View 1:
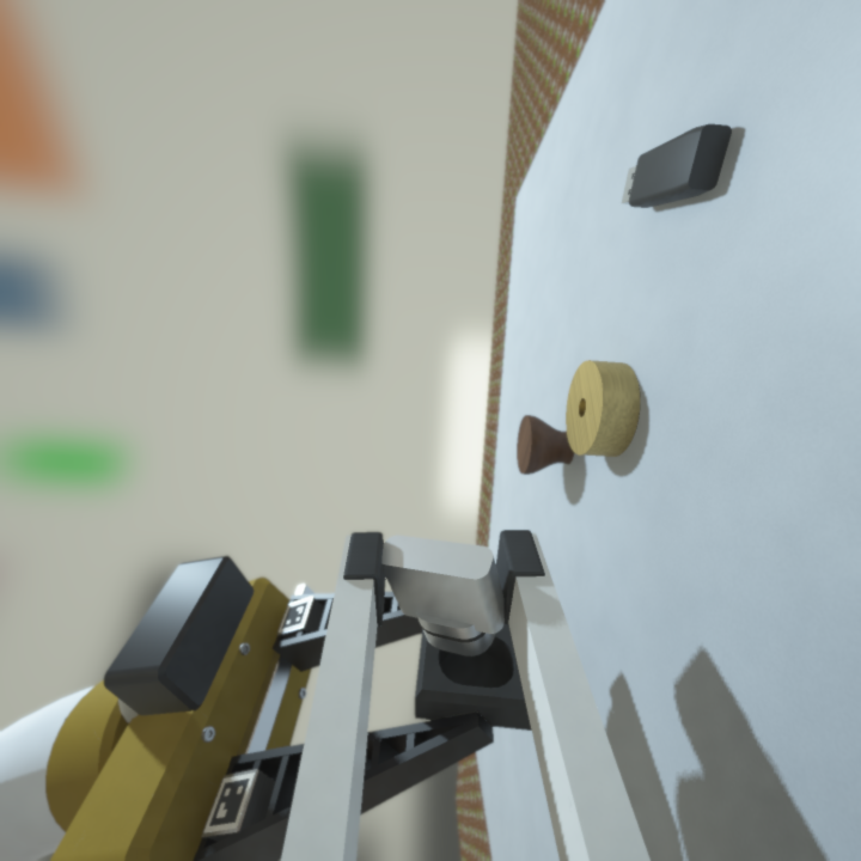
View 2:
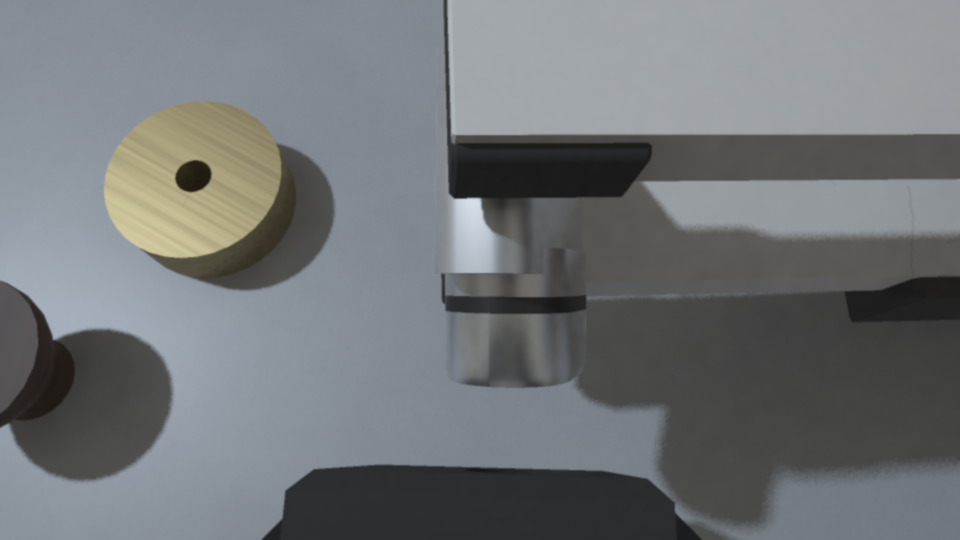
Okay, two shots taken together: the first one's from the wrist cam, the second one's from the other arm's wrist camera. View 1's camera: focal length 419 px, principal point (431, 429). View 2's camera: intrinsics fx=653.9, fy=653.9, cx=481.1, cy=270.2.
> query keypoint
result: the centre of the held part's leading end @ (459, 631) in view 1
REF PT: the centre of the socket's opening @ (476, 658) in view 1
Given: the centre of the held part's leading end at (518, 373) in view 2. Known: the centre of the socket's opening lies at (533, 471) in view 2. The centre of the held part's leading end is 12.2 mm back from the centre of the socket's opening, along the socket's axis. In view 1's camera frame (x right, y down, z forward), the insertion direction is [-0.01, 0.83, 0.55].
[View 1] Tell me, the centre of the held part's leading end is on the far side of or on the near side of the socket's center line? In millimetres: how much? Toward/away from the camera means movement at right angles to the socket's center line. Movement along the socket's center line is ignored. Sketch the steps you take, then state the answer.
View 1: tip at (459, 631), socket at (476, 658)
View 2: tip at (518, 373), socket at (533, 471)
Let g be the gap along the axis, d the offset away from view 1's camera, and s the offset to the right in view 1
s ≈ -6.6 mm
In view 1 it looks 7.0 mm out along the axis: 0.47 g + 0.88 d + 0.04 s = 7.0
In view 2 it looks 12.1 mm out along the axis: 1.0 g + 0.02 s = 12.1
Solving: g = 12.2 mm, d = 1.7 mm
Answer: 1.7 mm to the far side
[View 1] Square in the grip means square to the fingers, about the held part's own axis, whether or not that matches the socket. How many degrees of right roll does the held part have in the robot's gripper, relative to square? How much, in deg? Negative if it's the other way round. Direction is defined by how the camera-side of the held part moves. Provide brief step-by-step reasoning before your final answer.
Across its tip, its midline runs from (429, 624) to (492, 638)
Square in the fingers, that would run from (426, 637) to (493, 625)
So it's rolled about 23° left
Answer: -23
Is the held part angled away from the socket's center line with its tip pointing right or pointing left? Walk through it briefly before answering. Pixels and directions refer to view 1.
Tip at (459, 631)
30 mm back along its center line: (439, 573)
If it were straight, that would be at (464, 573)
The difference has a component of 25.6 px left
At about 3.37 px/mm, that's 25.6 / 3.37 = 7.6 mm
Its back end leans asin(7.6 / 30) = 15° that way, so its tip points right
Answer: Right
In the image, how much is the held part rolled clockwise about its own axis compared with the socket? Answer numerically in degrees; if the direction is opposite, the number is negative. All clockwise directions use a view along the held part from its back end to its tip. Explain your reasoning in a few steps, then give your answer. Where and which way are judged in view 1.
Across its tip, its midline runs from (429, 624) to (492, 638)
Matched to the socket, that would run from (427, 633) to (493, 629)
So it's rolled about 16° clockwise
Answer: 16
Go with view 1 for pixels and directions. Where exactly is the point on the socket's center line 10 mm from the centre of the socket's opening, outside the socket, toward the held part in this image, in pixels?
(478, 643)
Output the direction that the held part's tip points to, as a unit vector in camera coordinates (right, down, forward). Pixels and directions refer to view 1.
[0.24, 0.82, 0.51]
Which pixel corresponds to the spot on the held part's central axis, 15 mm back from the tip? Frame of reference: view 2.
(519, 258)
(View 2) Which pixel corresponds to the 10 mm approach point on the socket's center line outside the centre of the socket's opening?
(534, 395)
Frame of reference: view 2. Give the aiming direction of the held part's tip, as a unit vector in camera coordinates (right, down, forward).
[-0.01, 1.00, -0.02]
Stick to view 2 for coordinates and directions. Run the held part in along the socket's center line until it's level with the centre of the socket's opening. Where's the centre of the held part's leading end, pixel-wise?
(517, 472)
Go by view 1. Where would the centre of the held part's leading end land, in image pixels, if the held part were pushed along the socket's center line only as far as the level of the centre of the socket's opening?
(458, 650)
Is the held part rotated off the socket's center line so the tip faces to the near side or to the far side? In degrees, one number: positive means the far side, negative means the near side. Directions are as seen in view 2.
15
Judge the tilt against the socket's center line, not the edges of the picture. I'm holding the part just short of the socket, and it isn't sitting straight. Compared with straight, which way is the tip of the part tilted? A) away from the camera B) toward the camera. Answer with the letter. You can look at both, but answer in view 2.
A
